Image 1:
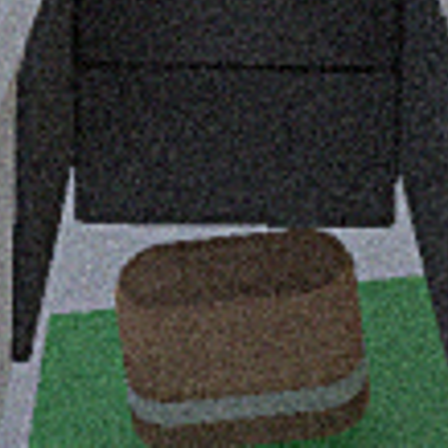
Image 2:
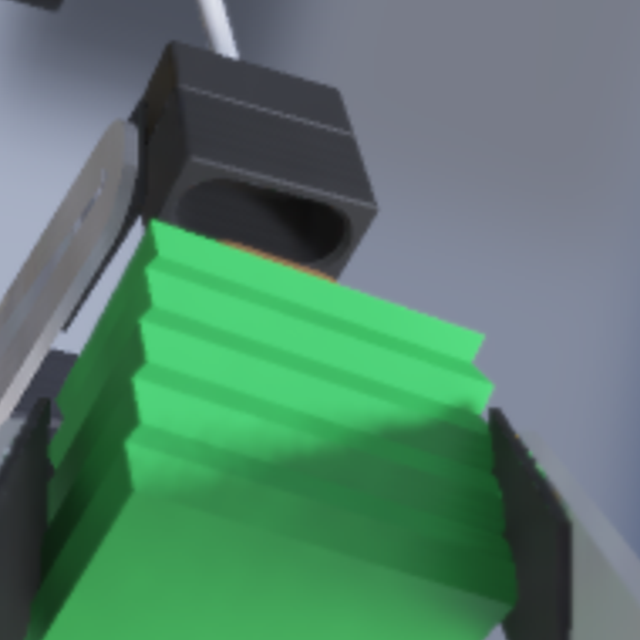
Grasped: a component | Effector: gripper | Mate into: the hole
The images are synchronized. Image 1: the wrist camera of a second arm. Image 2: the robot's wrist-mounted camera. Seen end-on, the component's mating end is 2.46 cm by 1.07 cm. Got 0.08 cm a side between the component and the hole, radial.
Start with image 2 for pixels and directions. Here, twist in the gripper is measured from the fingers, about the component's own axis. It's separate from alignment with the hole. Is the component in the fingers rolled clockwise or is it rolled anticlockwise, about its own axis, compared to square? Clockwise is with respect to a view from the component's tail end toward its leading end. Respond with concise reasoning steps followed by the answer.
Across its leading end, its midline runs from (189, 256) to (338, 308)
Square in the fingers, that would run from (183, 281) to (347, 284)
So it's rolled about 23° clockwise
=> clockwise

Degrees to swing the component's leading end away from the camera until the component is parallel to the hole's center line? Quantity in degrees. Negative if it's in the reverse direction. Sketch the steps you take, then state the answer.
If it were straight, the component would be seen about 44° from end-on
It's seen about 43° from end-on
Its tail end leans 44 - 43 = 1° nearer to the camera, so its leading end points further from the camera
=> -1

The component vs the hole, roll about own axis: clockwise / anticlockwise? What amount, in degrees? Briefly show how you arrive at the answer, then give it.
Across its leading end, its midline runs from (189, 256) to (338, 308)
Matched to the hole, that would run from (189, 257) to (338, 308)
So it's rolled about 0°
=> 0°

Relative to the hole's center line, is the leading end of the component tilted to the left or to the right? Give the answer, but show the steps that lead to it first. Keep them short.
Leading end at (265, 283)
50 mm back along its center line: (264, 608)
If it were straight, that would be at (330, 608)
The difference has a component of 64.7 px to the left
At about 9.29 px/mm, that's 64.7 / 9.29 = 7.0 mm
Its tail end leans asin(7.0 / 50) = 8° that way, so its leading end points to the right
=> right

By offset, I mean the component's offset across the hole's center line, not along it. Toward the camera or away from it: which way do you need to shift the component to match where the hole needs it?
Toward

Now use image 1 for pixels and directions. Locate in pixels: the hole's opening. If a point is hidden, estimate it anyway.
(234, 172)

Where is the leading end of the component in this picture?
(232, 266)

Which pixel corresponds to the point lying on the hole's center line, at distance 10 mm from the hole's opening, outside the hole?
(232, 257)

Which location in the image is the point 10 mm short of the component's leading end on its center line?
(244, 354)

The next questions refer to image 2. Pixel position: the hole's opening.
(262, 227)

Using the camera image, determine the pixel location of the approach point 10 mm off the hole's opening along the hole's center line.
(272, 275)

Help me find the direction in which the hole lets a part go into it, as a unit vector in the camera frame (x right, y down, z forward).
[-0.12, -0.52, 0.85]

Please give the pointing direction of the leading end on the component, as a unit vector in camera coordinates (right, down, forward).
[0.02, -0.51, 0.86]

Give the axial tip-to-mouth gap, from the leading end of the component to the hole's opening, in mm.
9.2 mm

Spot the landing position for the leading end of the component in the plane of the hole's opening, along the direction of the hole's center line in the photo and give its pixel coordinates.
(256, 239)

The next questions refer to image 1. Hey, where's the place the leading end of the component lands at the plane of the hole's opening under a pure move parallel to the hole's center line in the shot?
(234, 187)
